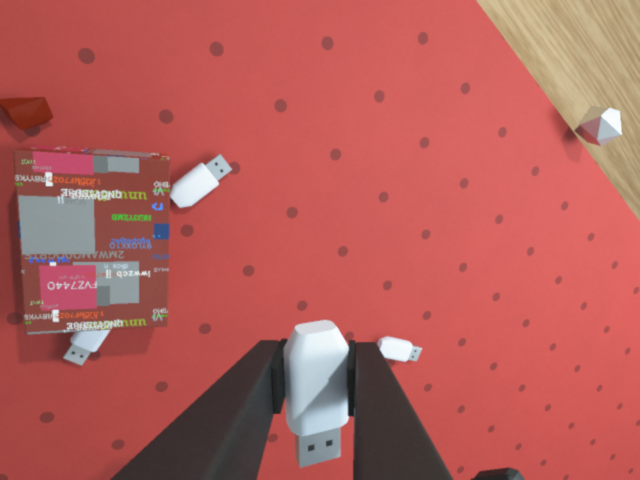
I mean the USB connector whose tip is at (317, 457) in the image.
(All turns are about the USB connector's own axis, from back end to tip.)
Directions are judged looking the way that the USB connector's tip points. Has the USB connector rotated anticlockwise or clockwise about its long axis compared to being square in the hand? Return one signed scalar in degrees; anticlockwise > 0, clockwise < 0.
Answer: 25
